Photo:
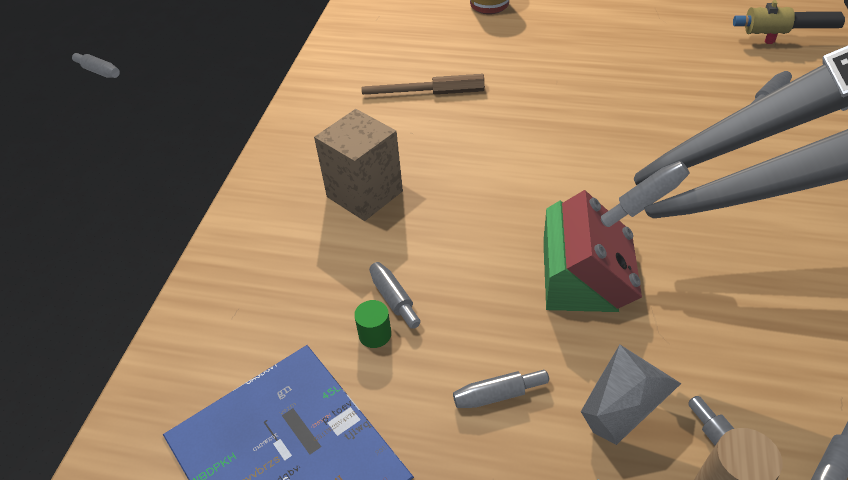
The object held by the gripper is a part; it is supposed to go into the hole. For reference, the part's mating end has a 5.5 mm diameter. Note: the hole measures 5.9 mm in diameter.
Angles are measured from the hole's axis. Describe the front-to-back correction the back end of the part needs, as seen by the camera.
Leaning toward the camera
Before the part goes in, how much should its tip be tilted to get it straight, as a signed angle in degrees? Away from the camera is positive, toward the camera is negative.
+5°
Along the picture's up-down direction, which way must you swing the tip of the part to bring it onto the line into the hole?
Upward
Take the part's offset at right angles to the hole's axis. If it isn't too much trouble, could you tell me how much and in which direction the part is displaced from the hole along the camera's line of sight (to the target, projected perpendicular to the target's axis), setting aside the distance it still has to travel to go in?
13 mm toward the camera
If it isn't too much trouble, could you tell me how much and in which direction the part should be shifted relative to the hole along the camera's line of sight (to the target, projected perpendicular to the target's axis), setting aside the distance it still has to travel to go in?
13 mm away from the camera
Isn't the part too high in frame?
Yes
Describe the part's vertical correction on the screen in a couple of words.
Move it down
